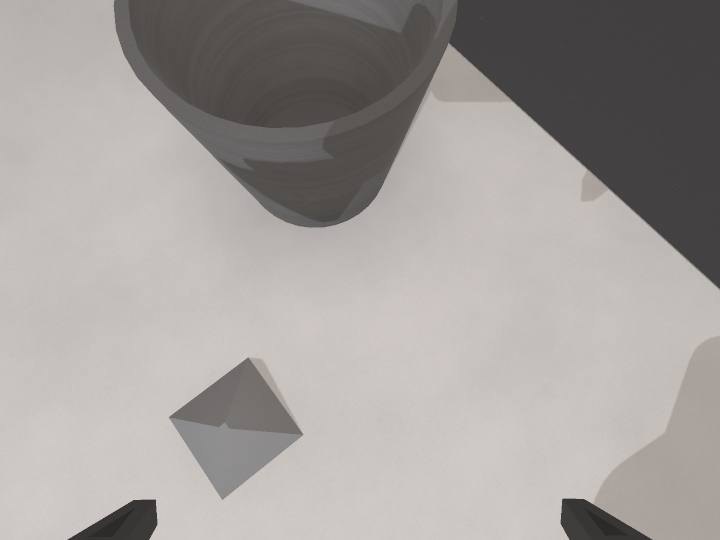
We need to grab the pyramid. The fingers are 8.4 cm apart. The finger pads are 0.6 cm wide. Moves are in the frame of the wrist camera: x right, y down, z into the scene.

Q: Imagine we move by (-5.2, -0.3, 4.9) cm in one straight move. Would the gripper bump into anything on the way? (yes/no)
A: no
